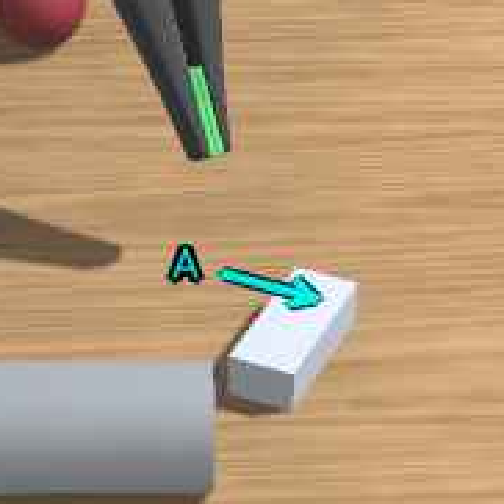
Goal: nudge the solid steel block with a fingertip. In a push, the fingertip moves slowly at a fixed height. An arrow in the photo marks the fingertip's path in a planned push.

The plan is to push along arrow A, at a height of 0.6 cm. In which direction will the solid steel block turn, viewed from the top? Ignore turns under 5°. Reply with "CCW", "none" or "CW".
CW
